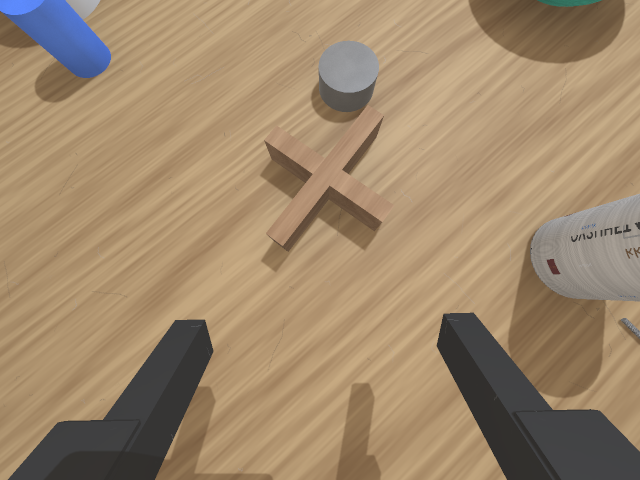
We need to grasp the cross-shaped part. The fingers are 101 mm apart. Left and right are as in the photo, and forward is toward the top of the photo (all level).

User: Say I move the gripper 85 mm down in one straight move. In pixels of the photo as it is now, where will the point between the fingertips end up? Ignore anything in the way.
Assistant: [323, 312]

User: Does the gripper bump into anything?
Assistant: No

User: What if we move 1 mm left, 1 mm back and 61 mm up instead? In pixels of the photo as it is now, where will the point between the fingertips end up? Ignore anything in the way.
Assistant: [321, 382]

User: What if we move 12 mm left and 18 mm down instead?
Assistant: [300, 324]
